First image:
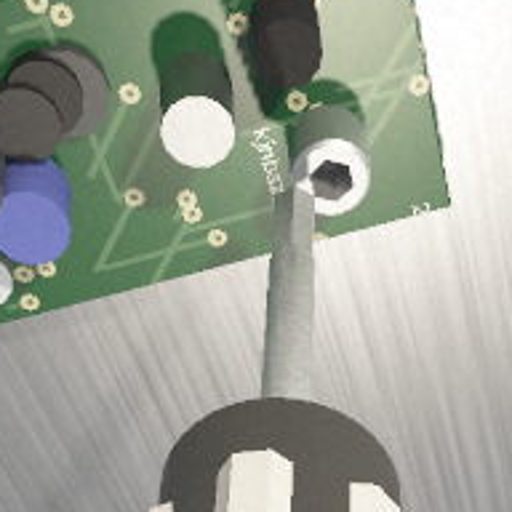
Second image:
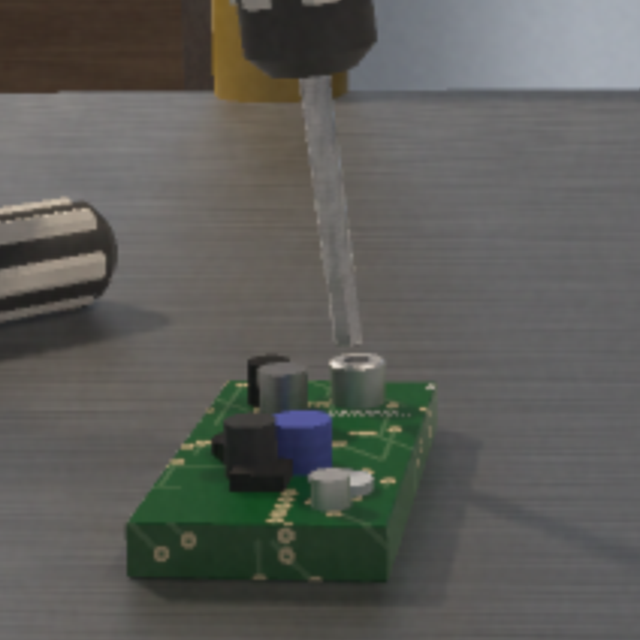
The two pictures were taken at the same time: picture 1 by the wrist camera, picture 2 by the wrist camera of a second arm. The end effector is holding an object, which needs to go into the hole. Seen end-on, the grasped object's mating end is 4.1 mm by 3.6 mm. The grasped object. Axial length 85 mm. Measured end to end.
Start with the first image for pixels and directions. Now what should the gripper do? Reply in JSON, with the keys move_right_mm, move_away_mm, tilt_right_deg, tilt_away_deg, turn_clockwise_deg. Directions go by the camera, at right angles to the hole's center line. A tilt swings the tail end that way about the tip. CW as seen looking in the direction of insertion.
{"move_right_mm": 3.6, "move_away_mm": 0.1, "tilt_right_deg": 4, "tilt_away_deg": 5, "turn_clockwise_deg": -13}
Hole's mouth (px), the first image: (331,180)
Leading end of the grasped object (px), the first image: (295,205)
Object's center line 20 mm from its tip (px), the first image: (288,332)
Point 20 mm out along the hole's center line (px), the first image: (347,319)
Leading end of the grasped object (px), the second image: (348,343)
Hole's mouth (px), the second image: (357,359)
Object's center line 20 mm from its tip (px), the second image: (330,201)
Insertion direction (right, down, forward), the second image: [0.02, 0.99, 0.11]
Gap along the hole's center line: 3.2 mm
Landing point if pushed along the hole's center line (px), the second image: (349,366)
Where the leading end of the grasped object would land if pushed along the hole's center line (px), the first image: (293,184)
